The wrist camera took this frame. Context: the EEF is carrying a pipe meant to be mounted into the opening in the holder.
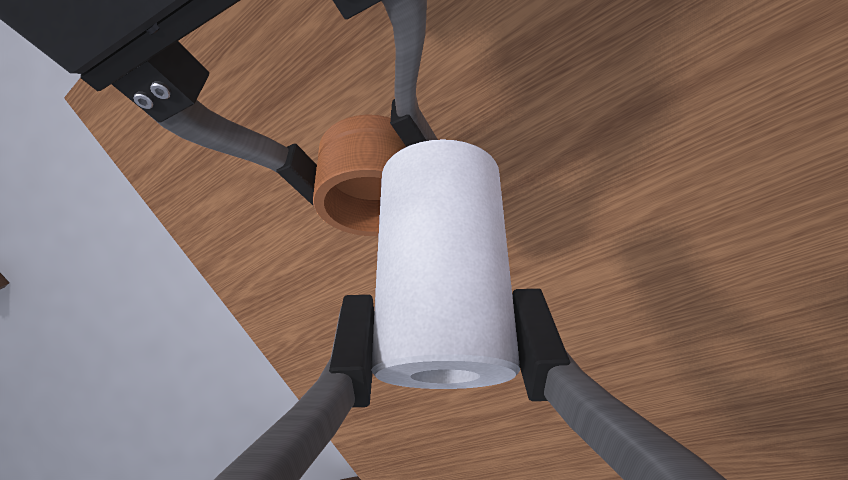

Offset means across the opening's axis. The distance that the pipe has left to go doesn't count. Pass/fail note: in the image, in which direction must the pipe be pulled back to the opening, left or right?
Left

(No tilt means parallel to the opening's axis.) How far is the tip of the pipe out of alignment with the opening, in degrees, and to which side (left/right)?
2 degrees, right

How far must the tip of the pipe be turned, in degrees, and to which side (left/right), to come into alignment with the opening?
2 degrees, left

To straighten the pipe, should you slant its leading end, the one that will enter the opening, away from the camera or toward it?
away

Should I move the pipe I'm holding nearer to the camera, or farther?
I should move it farther.

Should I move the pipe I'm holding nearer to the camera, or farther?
I should move it farther.

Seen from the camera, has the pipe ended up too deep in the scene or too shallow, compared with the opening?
Too shallow
